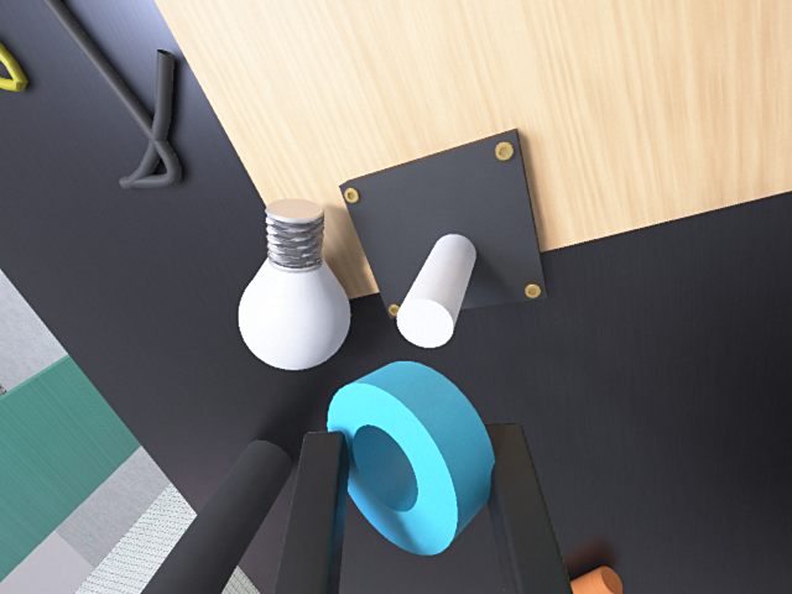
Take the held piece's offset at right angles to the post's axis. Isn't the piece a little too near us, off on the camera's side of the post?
No
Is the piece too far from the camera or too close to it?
Too far from the camera, by 15.6 mm.
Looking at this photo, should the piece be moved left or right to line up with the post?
It should be moved left.
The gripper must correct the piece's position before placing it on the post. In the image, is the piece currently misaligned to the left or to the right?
To the right
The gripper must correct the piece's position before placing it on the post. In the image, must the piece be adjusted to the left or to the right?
To the left
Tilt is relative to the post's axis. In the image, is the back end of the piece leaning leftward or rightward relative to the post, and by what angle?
Leftward, 28°
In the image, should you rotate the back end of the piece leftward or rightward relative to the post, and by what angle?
Rightward, 28°
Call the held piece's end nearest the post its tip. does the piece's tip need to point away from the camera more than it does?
no
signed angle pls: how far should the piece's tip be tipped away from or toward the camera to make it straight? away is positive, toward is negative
-4°
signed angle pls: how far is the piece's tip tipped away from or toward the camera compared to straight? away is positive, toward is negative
+4°
